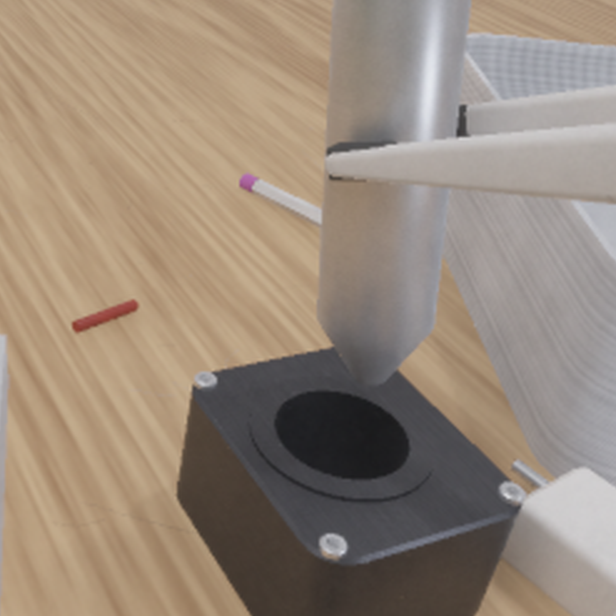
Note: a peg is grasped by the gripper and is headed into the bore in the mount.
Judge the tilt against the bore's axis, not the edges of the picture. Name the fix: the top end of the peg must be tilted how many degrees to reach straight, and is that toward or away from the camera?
2.9 degrees toward the camera
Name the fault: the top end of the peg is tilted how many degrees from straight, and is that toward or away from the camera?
2.9 degrees away from the camera
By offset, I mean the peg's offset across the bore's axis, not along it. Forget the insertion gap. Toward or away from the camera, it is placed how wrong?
Too far away from the camera
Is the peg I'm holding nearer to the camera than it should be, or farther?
It's farther than it should be.
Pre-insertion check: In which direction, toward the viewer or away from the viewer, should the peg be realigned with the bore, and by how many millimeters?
Toward the viewer, 17.1 mm
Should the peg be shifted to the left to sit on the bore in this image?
Yes
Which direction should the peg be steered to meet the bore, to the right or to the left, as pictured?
It should be steered to the left.
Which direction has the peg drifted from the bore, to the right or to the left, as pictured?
It has drifted to the right.
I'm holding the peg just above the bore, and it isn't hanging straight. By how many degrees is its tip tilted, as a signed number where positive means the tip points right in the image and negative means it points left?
8.8°
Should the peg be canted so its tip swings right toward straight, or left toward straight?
Left
